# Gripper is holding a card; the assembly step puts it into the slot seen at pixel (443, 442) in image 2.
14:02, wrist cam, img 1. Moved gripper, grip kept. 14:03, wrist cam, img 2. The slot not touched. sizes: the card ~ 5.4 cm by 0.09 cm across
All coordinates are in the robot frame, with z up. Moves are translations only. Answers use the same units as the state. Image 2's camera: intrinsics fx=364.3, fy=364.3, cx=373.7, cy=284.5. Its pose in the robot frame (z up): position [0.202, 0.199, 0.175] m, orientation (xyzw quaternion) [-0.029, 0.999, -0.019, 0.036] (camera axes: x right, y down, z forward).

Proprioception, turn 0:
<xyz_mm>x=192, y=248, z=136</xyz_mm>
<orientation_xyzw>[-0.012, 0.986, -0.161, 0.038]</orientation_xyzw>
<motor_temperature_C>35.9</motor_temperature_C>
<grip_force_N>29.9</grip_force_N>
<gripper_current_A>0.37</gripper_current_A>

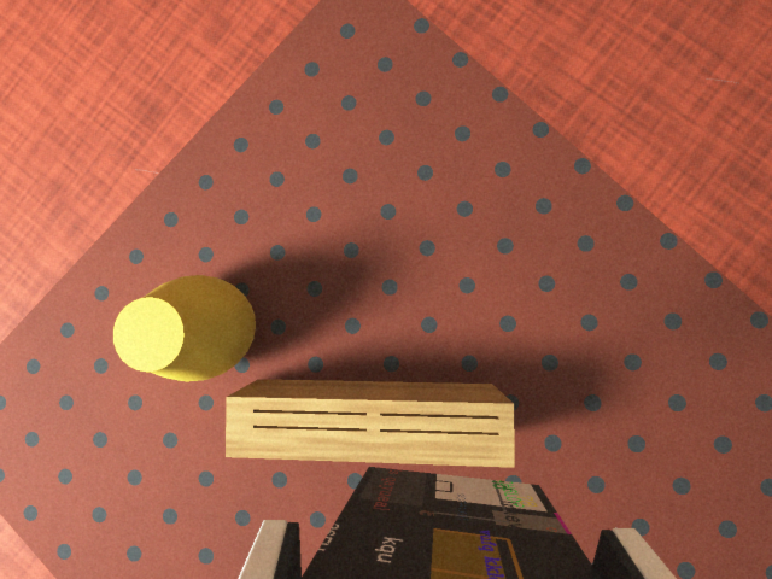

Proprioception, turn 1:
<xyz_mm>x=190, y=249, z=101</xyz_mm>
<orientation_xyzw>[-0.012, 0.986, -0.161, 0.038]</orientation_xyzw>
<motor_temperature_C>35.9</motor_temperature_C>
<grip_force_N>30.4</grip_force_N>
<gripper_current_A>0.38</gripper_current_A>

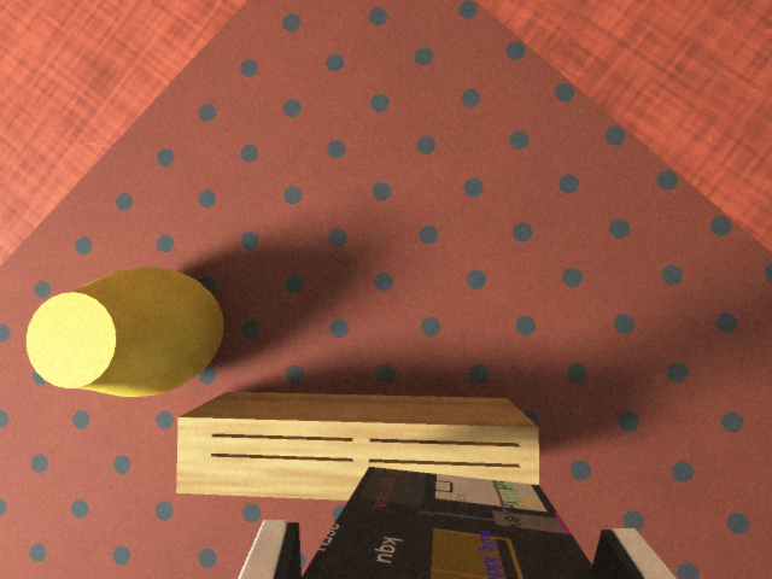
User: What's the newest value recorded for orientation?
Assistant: [-0.012, 0.986, -0.161, 0.038]
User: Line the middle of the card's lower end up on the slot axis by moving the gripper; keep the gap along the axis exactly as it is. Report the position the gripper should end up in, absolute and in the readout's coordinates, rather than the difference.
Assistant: x=191, y=244, z=101
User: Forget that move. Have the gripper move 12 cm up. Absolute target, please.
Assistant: x=190, y=249, z=221
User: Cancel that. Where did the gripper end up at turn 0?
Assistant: x=192, y=248, z=136
